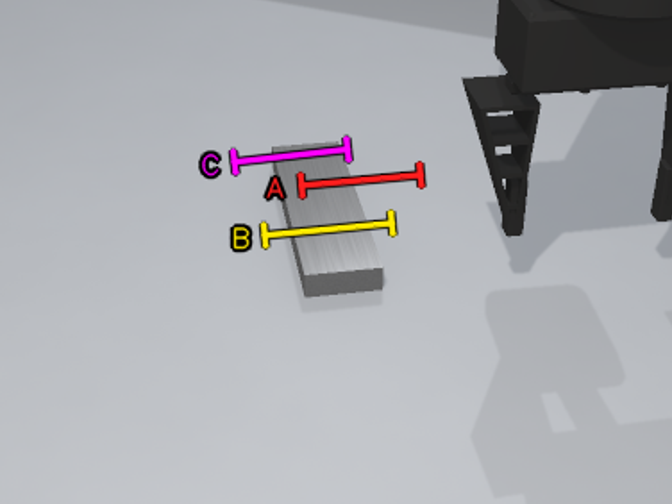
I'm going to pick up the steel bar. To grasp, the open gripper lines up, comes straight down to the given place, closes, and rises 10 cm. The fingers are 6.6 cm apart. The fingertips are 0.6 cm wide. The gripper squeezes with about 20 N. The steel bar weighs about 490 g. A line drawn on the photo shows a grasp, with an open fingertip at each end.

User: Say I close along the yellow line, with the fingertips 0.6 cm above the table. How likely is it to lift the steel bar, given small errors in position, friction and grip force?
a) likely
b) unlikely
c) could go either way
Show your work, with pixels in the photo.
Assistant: Open fingertips: [264, 235] and [391, 223]
Way in: clear.
The fingers overlap it by 0.7 cm from their tips.
Width at the pads: 3.7 cm
Once gripped, the pads press on it head-on.
Weight: about 490 g
Center of mass: [323, 212], 1.5 cm horizontally from the middle of where it's gripped
The pads can hold that.
Answer: a
